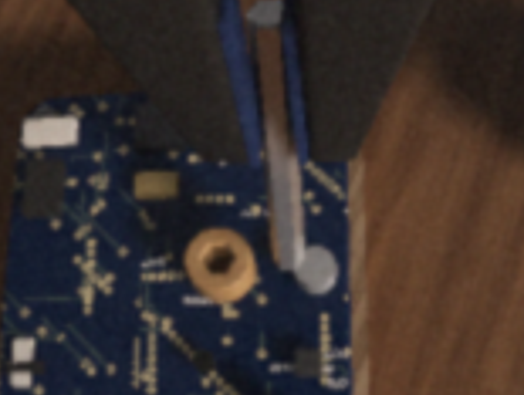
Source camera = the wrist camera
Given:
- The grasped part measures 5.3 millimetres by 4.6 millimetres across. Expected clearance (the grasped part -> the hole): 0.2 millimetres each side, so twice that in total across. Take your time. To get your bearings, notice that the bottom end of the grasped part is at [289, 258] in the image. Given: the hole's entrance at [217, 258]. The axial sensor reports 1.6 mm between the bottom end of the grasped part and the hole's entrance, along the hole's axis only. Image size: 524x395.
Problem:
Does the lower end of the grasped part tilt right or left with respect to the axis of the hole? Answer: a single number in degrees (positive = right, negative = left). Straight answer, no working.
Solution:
-4
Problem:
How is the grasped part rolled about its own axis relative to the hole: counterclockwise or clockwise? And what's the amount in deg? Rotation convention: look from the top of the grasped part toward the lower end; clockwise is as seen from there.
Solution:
Hard to tell from this view: somewhere between 22° clockwise and 6° counterclockwise. A closer look or another angle would help.
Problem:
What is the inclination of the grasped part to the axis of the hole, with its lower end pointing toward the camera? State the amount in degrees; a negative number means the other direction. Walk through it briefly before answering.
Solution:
Lower end at [289, 258]
50 mm back along its center line: [273, 68]
If it were straight, that would be at [264, 125]
The difference has a component of 54.8 px away from the camera
At about 7.04 px/mm, that's 54.8 / 7.04 = 7.8 mm
Its top leans asin(7.8 / 50) = 9° that way, so its lower end points toward the camera
Answer: 9
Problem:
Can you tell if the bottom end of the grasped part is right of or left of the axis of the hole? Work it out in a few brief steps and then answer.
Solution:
Lower end at [289, 258], hole at [217, 258]
Gap along the axis ≈ 1.6 mm
Pushed straight in, it lands at [289, 261]
Its miss has a component of 68.2 px right
Scale that way ≈ 5.76 px/mm
Offset = 68.2 / 5.76 = 11.8 mm
Answer: right
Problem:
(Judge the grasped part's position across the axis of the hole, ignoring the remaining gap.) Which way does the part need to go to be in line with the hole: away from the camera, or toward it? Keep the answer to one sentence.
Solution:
It needs to go away from the camera.
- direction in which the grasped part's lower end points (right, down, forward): [-0.01, 0.40, 0.92]
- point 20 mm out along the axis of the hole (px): [200, 216]
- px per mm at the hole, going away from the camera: 5.4
